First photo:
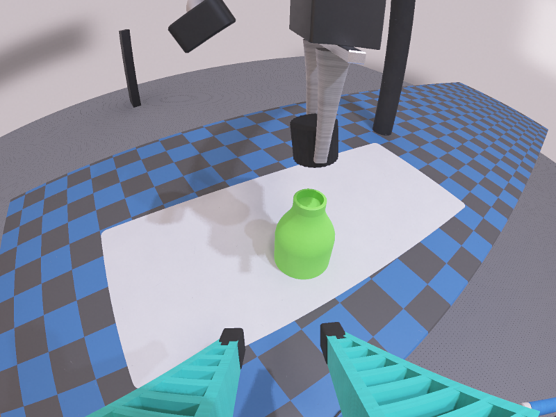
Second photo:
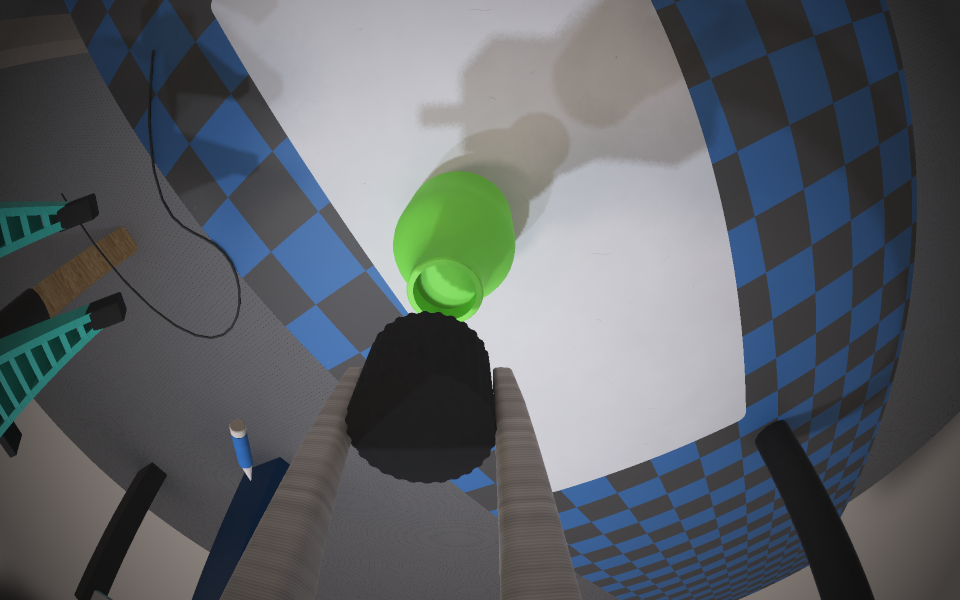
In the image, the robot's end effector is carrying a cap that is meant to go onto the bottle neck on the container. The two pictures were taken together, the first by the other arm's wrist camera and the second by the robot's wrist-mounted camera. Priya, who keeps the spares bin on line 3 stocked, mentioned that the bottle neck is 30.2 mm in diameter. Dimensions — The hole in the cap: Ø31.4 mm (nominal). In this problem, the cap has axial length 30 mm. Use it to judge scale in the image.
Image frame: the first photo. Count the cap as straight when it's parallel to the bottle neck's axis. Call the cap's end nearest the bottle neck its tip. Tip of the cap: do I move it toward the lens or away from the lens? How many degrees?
Away from the lens, 2°
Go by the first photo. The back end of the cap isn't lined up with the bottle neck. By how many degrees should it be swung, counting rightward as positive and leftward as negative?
+9°
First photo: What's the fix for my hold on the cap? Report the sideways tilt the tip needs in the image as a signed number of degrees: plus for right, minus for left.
-9°
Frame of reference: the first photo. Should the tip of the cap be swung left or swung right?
It should be swung left.
